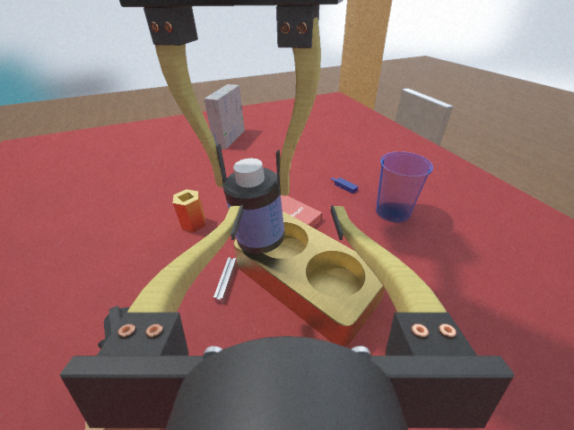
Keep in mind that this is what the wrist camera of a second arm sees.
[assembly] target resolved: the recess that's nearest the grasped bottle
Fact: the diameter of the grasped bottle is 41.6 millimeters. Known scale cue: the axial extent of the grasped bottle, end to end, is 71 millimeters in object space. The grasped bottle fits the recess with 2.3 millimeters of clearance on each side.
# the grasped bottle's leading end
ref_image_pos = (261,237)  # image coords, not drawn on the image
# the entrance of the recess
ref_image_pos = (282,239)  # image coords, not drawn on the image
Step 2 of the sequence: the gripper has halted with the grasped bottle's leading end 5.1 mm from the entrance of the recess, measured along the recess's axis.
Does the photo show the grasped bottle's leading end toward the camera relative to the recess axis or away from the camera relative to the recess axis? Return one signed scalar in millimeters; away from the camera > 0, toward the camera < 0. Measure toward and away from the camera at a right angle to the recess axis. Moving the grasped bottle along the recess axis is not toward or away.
-1.3

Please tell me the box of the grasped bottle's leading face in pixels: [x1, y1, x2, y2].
[239, 223, 282, 253]

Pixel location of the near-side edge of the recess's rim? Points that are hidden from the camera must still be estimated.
(284,258)

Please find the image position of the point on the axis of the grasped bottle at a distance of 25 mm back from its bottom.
(257,215)

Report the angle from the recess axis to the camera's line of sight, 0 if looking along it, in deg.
46

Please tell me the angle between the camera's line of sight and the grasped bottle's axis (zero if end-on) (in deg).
47

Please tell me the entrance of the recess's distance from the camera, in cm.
25.2 cm

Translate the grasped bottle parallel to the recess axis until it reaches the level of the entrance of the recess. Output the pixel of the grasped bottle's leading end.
(261,241)

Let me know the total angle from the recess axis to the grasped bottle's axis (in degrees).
3
